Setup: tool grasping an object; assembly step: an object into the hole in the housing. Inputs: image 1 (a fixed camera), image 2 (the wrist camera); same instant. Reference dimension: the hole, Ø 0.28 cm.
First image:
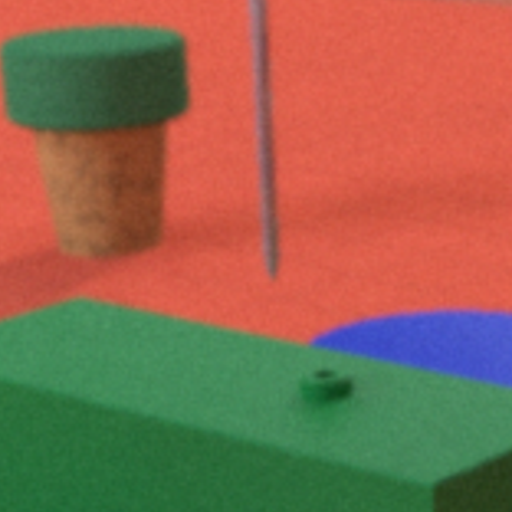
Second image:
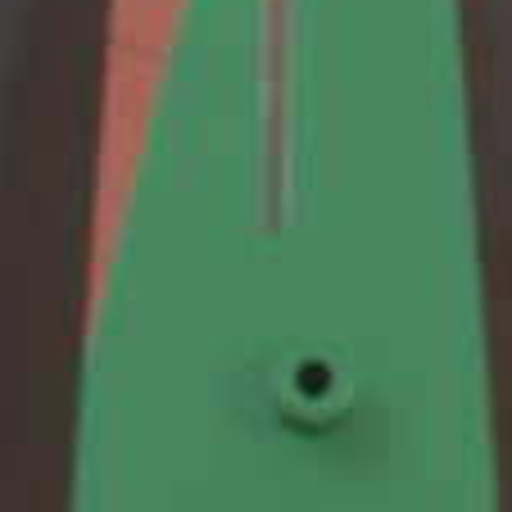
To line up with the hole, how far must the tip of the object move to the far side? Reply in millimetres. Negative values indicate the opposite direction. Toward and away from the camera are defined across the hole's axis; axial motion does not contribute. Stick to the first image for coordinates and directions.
0.0

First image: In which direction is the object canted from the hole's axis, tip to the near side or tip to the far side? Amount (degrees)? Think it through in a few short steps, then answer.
If it were straight, the object would be seen about 75° from end-on
It's seen about 76° from end-on
Its upper end leans 76 - 75 = 1° to the far side, so its tip points to the near side
Answer: near side, 1 degree

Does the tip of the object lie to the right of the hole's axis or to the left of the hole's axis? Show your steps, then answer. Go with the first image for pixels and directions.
Tip at [273, 282], hole at [325, 374]
Gap along the axis ≈ 10.9 mm
Pushed straight in, it lands at [279, 377]
Its miss has a component of 46.7 px left
Scale that way ≈ 8.93 px/mm
Offset = 46.7 / 8.93 = 5.2 mm
Answer: left
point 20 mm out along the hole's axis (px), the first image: [316, 198]
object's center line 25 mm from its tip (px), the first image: [260, 52]
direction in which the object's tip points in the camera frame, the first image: [0.02, 0.92, 0.38]
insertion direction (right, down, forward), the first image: [0.02, 0.92, 0.39]
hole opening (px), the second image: [313, 378]
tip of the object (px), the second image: [275, 238]
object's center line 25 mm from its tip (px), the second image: [277, 38]
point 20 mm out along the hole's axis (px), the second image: [316, 233]
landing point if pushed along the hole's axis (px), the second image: [275, 315]
